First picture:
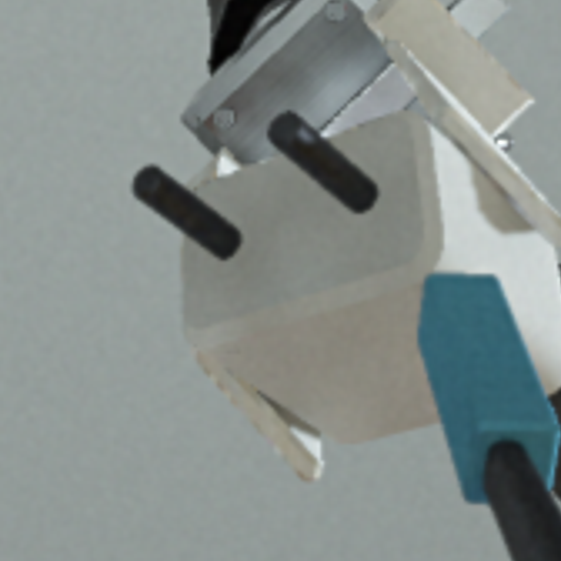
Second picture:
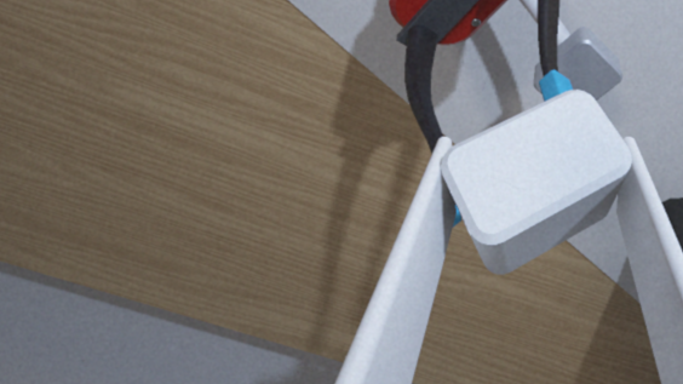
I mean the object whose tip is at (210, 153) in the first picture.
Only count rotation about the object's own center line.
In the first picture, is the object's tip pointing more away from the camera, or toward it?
toward
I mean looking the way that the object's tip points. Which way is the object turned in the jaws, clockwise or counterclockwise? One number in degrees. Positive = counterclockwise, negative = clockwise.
29
